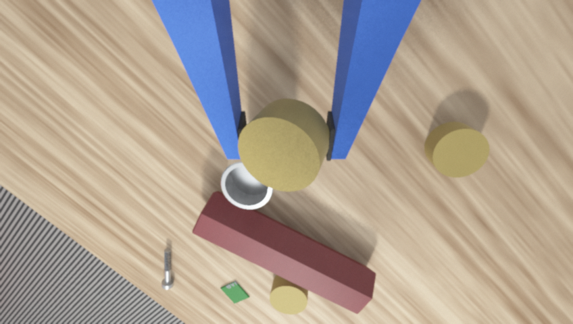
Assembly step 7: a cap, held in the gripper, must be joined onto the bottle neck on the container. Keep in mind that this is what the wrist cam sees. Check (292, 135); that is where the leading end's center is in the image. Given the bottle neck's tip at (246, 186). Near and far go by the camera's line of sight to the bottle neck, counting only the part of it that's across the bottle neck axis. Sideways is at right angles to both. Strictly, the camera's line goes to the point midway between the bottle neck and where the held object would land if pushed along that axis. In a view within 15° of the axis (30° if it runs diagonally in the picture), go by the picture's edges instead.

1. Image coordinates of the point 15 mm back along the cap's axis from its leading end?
(280, 152)
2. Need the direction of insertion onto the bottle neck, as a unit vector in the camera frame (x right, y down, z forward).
[0.12, -0.38, 0.92]
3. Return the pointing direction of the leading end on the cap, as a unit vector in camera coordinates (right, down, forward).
[0.33, -0.54, 0.77]
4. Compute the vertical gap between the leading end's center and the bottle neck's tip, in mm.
8.1 mm
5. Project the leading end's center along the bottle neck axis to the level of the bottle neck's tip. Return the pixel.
(294, 129)
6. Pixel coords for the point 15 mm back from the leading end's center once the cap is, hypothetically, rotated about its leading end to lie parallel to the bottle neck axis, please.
(288, 146)
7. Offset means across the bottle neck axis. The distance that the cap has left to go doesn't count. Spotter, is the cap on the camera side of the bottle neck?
Yes
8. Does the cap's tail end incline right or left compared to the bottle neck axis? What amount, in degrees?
left, 6 degrees
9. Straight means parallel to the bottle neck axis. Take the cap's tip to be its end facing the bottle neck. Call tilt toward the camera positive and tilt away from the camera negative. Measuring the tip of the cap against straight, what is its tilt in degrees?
+16°
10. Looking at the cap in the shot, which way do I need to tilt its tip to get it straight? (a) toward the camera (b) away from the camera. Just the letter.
b
